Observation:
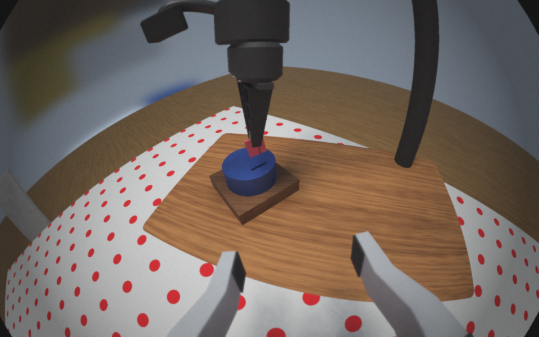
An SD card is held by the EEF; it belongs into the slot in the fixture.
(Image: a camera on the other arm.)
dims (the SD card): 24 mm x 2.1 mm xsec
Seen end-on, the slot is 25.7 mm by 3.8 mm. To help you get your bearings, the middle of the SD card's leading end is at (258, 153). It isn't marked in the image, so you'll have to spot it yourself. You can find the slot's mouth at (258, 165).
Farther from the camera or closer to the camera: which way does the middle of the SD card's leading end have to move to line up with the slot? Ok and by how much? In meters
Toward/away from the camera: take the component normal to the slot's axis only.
Unclear from this view: somewhere between 0.0040 m closer and 0.0060 m farther. A closer look or another angle would help.
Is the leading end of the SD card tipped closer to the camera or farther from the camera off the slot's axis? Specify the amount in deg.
farther, 17 degrees
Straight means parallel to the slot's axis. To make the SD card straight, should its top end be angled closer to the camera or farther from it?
It should be angled farther from the camera.
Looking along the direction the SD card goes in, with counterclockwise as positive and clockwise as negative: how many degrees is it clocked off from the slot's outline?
-16°
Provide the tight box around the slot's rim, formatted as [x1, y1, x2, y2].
[250, 161, 267, 170]
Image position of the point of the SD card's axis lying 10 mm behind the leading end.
(256, 149)
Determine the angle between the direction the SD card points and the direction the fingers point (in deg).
22 degrees
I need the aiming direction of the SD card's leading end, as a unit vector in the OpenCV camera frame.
[0.17, 0.52, 0.84]
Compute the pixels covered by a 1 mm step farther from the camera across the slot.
0.4
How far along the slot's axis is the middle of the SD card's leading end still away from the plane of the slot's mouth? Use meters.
0.0198 m
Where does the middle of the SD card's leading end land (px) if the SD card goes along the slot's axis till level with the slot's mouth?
(260, 165)
